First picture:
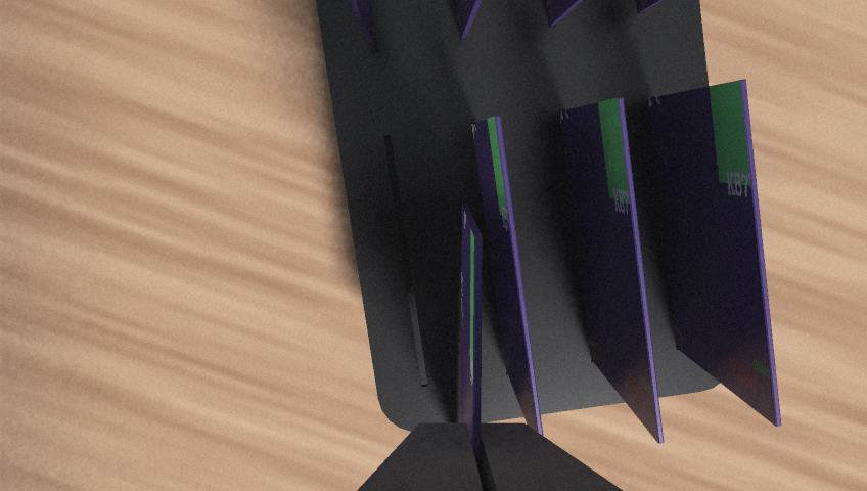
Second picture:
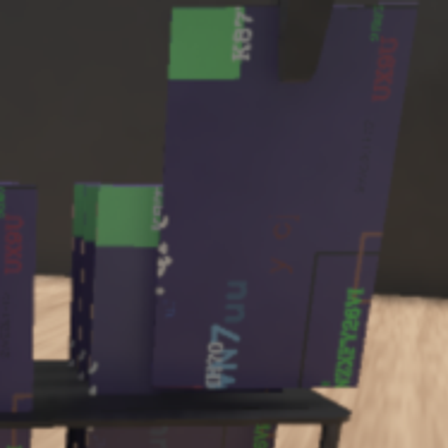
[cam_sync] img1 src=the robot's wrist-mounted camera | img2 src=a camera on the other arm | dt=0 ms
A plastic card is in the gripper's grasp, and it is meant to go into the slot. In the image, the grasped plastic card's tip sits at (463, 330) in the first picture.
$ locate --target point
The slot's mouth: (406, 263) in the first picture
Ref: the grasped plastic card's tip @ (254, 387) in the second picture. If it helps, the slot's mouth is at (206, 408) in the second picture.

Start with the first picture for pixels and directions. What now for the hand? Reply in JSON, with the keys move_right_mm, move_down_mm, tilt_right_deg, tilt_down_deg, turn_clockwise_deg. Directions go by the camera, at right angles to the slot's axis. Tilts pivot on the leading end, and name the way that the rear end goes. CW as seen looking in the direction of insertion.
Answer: {"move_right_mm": -12.1, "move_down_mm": -14.1, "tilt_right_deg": 2, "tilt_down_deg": 1, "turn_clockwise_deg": -8}
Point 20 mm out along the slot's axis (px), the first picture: (404, 277)
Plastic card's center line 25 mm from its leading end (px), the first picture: (465, 357)
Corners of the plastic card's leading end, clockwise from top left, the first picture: (462, 209), (466, 209), (464, 449), (460, 449)
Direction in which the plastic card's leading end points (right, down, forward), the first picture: [0.02, -0.09, 1.00]
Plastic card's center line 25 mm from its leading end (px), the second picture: (264, 289)
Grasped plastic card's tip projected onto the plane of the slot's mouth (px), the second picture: (252, 399)
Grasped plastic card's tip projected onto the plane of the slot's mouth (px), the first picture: (462, 327)
